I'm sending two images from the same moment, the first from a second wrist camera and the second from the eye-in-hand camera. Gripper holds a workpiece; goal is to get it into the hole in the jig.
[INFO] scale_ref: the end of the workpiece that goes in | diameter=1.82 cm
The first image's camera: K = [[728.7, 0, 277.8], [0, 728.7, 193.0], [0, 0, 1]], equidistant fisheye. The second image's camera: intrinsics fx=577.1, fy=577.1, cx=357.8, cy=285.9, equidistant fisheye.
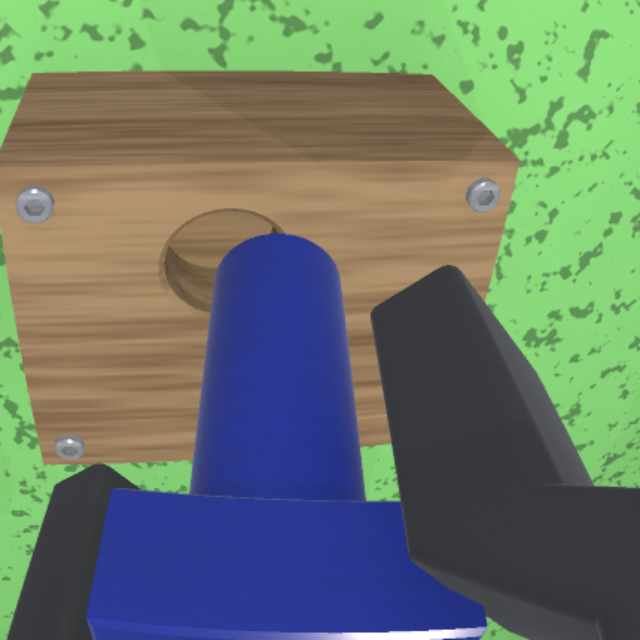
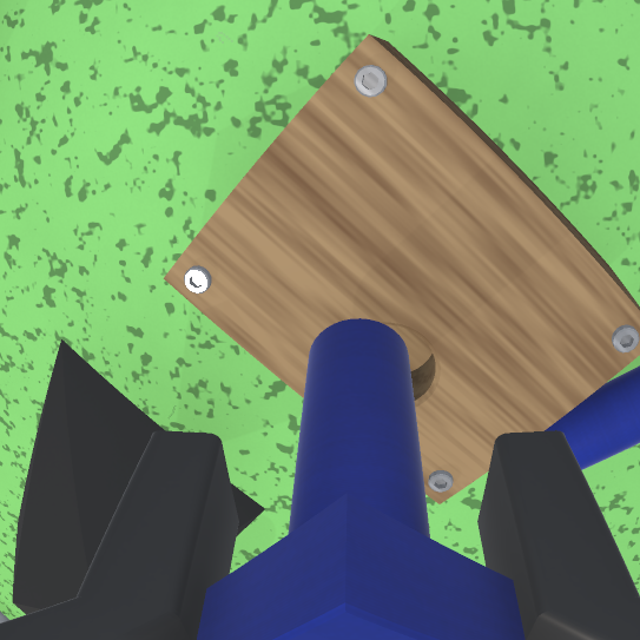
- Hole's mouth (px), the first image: (227, 268)
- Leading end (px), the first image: (277, 287)
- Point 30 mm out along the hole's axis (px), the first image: (255, 413)
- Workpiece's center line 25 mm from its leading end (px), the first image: (277, 412)
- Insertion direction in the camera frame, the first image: [-0.17, -0.48, 0.86]
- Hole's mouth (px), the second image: (387, 369)
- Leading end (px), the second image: (358, 361)
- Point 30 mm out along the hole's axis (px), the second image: (370, 472)
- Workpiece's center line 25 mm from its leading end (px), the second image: (358, 460)
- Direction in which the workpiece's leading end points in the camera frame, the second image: [0.00, -0.48, 0.88]
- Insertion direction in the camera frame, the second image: [0.13, -0.38, 0.92]
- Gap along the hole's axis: 5 mm
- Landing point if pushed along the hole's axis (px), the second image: (362, 347)
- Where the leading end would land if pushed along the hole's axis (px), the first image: (271, 267)
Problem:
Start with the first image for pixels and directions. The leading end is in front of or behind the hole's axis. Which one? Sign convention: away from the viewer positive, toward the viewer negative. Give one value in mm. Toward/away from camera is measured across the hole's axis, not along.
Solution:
2
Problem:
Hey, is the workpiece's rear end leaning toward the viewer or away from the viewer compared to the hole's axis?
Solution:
Toward
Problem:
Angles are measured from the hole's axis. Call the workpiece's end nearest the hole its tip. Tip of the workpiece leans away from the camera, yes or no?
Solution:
Yes
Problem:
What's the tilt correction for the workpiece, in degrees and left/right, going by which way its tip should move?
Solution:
9° left
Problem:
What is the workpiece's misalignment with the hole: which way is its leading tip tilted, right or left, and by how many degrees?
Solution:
Right, 9 degrees
